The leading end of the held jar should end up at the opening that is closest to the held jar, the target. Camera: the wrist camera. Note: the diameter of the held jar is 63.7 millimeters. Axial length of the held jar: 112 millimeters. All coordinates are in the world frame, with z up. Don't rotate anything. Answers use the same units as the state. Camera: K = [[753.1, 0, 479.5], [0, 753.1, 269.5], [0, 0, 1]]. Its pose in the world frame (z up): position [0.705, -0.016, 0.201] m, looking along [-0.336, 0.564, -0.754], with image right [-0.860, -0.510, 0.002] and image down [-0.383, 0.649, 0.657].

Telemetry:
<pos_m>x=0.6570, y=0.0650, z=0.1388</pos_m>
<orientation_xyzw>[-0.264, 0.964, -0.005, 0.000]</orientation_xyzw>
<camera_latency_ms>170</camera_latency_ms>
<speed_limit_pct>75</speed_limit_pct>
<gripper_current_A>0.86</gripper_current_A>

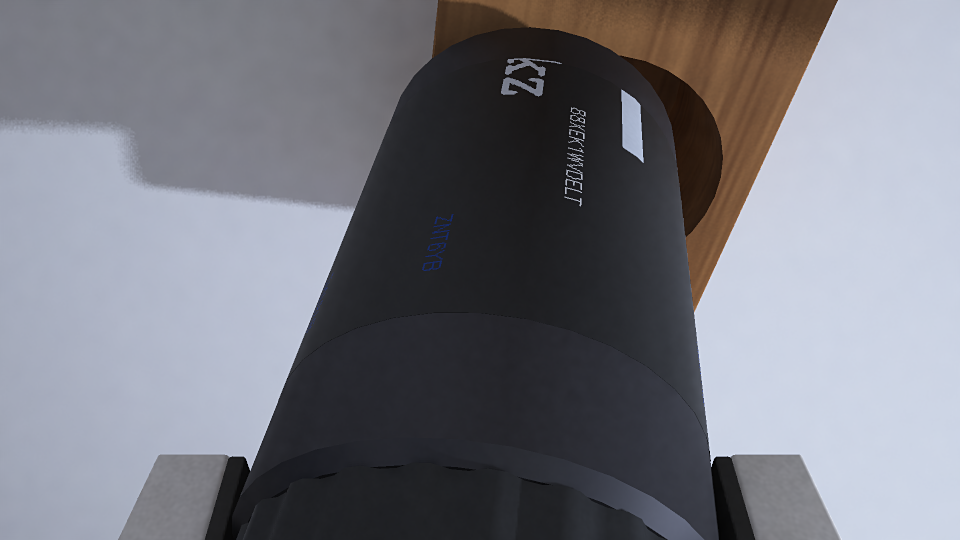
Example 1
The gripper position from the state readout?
x=0.6570, y=0.0650, z=0.1388
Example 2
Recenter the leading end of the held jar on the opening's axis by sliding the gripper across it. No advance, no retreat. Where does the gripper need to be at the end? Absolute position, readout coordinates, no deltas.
x=0.6396, y=0.0666, z=0.1388
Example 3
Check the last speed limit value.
75%
